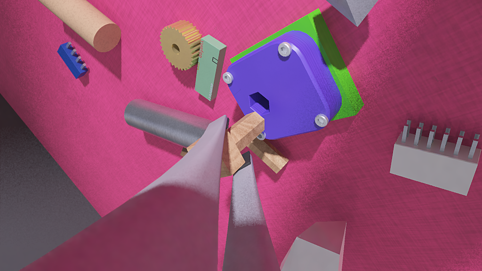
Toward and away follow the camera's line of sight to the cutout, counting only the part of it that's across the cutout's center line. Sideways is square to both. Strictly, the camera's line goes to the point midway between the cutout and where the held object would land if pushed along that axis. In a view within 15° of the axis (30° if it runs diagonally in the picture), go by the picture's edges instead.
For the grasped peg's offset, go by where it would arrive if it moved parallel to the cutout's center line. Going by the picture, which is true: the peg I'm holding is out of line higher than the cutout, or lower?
lower

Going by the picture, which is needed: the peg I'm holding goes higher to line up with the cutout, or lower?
higher

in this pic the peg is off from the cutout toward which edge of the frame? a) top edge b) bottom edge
b

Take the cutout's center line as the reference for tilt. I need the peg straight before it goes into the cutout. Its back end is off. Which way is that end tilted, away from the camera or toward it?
Toward the camera.
